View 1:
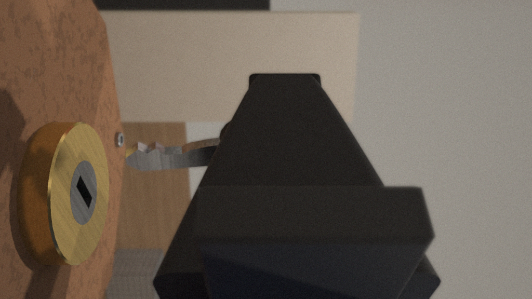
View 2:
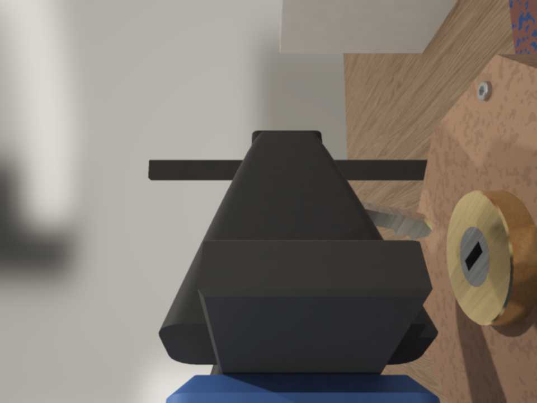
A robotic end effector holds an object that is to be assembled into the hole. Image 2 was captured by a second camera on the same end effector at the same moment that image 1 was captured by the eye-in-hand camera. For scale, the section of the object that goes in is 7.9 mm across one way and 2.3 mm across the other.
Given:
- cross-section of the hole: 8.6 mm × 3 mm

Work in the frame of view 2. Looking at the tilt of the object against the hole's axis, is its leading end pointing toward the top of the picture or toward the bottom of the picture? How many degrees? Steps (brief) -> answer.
Leading end at (429, 229)
10 mm back along its center line: (389, 221)
If it were straight, that would be at (389, 229)
The difference has a component of 8.3 px toward the top of the picture
At about 4.05 px/mm, that's 8.3 / 4.05 = 2.0 mm
Its tail end leans asin(2.0 / 10) = 12° that way, so its leading end points toward the bottom of the picture
So: Down, 12°

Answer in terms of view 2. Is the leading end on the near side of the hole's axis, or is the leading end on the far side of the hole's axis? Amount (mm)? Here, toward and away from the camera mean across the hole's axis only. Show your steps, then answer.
View 2: leading end at (429, 229), hole at (473, 256)
View 1: leading end at (126, 157), hole at (84, 192)
Let g be the gap along the axis, d the offset away from view 2's camera, and s the offset downward in view 2
s ≈ -6.4 mm
In view 2 it looks 9.4 mm out along the axis: 0.9 g + 0.43 d + 0.01 s = 9.4
In view 1 it looks -7.9 mm across the axis (down is positive): -0.93 d + 0.36 s = -7.9
Solving: g = 7.6 mm, d = 6.0 mm
So: Far side, 6.0 mm

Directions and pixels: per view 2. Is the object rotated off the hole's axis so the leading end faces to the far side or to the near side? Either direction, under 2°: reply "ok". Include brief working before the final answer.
Leading end at (429, 229)
10 mm back along its center line: (389, 221)
If it were straight, that would be at (389, 229)
The difference has a component of 0.1 px to the far side
At about 1.16 px/mm, that's 0.1 / 1.16 = 0.1 mm
Its tail end leans asin(0.1 / 10) = 1° that way, so its leading end points to the near side
So: ok

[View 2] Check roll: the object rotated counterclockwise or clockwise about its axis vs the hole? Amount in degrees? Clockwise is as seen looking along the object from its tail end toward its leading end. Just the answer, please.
Counterclockwise, 1°

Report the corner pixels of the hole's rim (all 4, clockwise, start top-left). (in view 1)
(79, 174), (92, 197), (88, 209), (75, 186)

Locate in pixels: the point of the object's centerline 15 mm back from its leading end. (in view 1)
(192, 153)

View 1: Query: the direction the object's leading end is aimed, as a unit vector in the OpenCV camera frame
[-0.98, 0.07, -0.19]

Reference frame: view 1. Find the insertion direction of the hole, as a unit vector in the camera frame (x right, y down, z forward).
[-1.00, 0.00, 0.00]

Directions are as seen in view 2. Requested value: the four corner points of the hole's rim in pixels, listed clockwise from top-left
(478, 240), (482, 252), (468, 271), (465, 260)

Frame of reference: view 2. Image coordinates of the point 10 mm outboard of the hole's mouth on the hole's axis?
(430, 256)

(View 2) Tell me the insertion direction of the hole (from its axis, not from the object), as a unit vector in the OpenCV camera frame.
[1.00, 0.00, 0.00]

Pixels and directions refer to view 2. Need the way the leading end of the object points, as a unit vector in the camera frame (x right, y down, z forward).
[0.98, 0.20, -0.03]

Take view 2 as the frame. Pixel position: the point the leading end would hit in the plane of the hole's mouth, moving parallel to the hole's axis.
(460, 229)

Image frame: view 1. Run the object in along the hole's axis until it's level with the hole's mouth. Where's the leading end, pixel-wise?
(92, 157)
